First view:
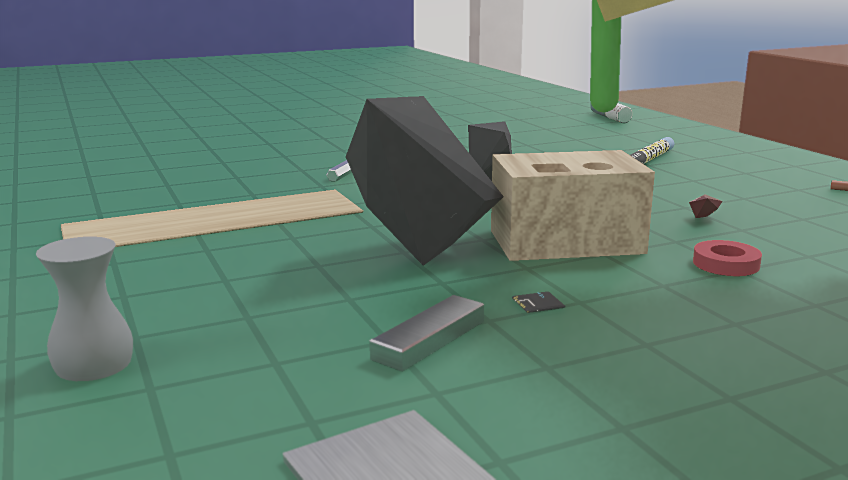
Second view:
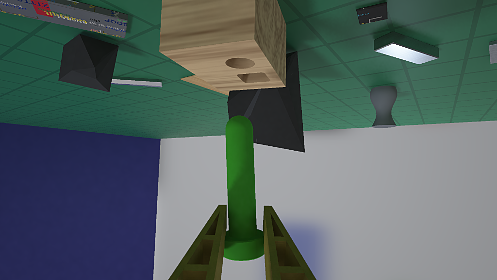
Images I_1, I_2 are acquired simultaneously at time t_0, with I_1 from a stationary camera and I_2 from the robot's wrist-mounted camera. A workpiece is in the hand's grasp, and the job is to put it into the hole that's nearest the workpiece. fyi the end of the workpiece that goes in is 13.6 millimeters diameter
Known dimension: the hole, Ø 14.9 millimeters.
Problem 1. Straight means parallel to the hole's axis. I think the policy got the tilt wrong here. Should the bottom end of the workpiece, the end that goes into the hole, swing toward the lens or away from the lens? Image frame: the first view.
toward
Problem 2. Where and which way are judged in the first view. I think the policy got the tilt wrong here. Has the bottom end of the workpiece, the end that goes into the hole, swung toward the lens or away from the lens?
away
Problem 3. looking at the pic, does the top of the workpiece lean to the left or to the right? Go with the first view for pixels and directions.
left
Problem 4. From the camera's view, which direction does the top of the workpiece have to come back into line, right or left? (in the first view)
Right
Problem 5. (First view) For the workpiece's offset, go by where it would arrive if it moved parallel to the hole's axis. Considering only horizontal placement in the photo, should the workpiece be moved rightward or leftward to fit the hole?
It should be moved leftward.
